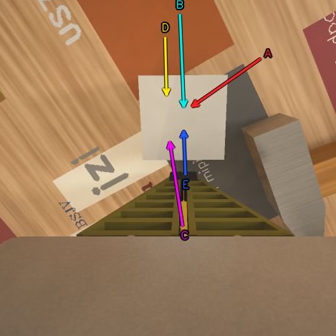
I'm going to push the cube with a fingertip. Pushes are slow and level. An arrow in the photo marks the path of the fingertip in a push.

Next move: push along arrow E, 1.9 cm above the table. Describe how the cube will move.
It slides along with almost no turn.

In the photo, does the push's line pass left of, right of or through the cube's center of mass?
Through it

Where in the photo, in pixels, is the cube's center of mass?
(183, 113)

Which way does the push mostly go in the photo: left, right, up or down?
up

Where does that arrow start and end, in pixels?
From (185, 174) to (183, 131)
